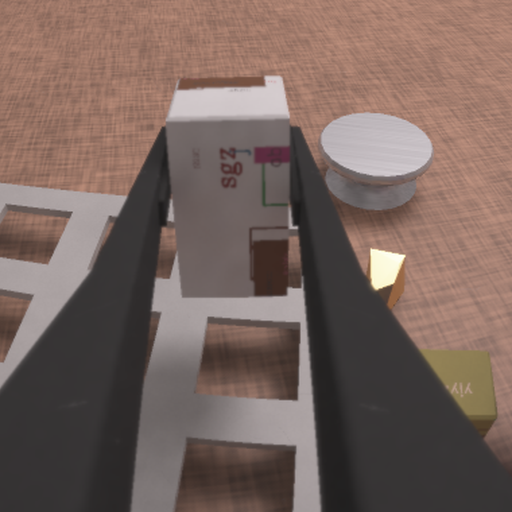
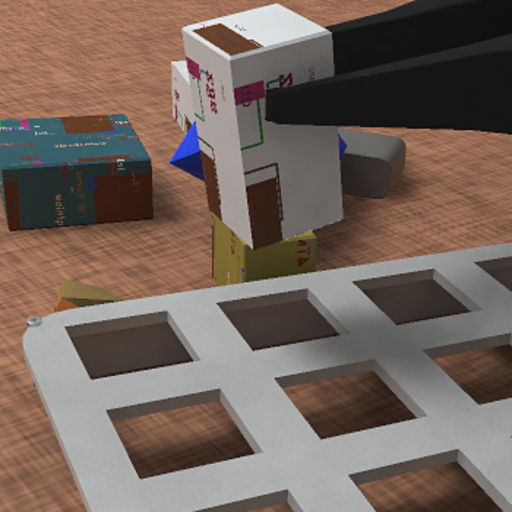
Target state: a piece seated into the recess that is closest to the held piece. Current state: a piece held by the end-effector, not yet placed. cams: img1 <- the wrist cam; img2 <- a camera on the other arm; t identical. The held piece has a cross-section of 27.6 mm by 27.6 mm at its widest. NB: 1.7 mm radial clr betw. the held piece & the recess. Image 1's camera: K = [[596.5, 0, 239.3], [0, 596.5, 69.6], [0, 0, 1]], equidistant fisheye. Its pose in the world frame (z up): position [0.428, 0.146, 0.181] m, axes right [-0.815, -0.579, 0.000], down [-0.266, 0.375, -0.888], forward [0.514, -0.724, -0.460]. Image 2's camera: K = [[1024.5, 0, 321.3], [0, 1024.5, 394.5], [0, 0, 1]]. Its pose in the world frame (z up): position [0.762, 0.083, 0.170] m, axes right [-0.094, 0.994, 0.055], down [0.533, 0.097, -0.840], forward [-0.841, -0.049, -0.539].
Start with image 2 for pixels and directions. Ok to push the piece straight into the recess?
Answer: No. Swing the piece's upper end 7° right and 6° away from the camera, pivoting on its tip. Turn it 5° clockwise, as seen from its upper end. Move the piece 3.0 mm right and 6.8 mm away from the camera. Then slide it straight in.
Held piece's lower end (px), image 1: x=235, y=268
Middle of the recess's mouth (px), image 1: x=250, y=357
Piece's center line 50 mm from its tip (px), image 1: x=228, y=102
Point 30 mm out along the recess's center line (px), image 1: x=251, y=296
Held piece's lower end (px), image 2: x=275, y=216
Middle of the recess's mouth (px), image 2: x=282, y=317
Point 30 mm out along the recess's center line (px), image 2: x=285, y=225
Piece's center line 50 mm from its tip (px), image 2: x=256, y=36
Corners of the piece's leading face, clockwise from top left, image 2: x=212, y=211, x=293, y=185, x=339, y=220, x=254, y=250
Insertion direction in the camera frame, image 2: [-0.06, 0.84, 0.54]
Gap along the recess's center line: 35.6 mm
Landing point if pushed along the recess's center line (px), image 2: x=271, y=328
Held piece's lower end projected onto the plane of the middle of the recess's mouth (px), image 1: x=235, y=342

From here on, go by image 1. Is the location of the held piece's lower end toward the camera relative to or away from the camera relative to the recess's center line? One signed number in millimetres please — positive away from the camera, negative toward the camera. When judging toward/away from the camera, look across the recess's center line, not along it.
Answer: 5.9

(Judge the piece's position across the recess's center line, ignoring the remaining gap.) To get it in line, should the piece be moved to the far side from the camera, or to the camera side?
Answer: To the camera side, 5.9 mm.

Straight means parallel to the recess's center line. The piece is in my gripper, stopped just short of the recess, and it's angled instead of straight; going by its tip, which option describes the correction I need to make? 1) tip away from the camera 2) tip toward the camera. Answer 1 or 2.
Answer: 1

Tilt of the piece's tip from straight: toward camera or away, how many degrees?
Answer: Toward, 9°
